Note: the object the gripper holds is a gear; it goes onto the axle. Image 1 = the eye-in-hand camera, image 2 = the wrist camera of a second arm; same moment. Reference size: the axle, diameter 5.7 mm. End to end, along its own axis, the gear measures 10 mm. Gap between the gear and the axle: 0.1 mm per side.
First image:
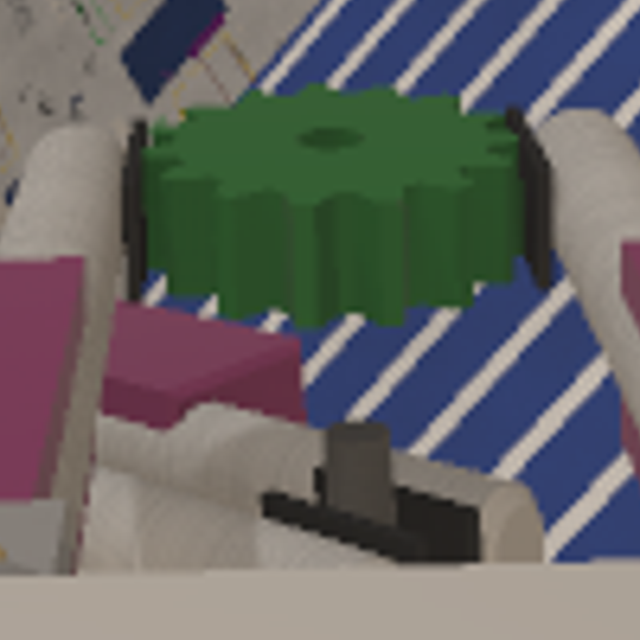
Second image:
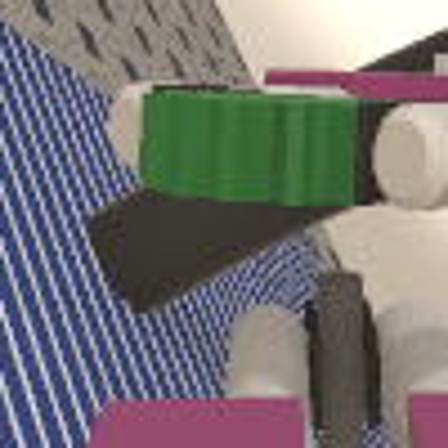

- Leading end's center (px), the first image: [334, 251]
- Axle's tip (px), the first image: [355, 431]
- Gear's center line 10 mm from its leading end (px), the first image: [330, 142]
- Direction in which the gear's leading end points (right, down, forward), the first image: [0.04, 0.98, 0.17]
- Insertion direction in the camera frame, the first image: [0.07, 1.00, 0.04]
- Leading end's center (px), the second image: [282, 188]
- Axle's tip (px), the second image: [339, 277]
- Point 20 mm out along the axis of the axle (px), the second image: [336, 114]
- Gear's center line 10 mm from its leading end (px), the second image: [286, 101]
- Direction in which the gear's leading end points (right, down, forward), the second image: [-0.04, 1.00, 0.06]
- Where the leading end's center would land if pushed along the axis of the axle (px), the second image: [286, 295]
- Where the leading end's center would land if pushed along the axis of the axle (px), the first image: [344, 394]

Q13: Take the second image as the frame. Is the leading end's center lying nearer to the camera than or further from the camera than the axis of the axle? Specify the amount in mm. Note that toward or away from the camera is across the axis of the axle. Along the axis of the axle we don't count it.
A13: Nearer, 7.0 mm

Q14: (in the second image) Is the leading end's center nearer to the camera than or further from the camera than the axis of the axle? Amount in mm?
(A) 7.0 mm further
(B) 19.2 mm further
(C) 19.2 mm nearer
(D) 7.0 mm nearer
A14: D

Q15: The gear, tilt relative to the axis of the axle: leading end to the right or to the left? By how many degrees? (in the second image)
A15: Left, 4 deg

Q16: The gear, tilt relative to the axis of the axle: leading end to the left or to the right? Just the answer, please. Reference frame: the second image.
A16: Left

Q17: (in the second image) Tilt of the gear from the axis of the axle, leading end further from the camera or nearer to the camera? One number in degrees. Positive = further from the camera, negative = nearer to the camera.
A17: -7

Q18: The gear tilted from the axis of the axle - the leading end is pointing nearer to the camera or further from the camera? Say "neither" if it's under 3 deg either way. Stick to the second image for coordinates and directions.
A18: Nearer
